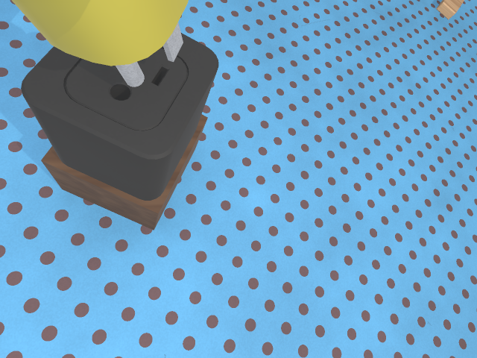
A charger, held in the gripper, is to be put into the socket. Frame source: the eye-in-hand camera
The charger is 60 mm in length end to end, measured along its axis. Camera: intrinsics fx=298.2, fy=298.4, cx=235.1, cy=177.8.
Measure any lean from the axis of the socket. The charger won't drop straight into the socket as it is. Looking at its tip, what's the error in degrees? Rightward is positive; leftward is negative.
+18°
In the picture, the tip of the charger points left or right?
right
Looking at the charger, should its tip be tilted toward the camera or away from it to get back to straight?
toward
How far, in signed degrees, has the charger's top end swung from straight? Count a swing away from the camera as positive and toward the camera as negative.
-6°
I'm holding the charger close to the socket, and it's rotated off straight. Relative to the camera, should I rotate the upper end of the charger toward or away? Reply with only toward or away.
away
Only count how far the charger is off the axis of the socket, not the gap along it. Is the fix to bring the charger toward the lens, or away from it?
Away from the lens, 2 mm.
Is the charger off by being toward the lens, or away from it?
Toward the lens, 2 mm.
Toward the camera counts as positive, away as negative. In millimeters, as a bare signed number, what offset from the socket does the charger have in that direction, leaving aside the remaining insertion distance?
2
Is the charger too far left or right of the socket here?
right
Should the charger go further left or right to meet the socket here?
left
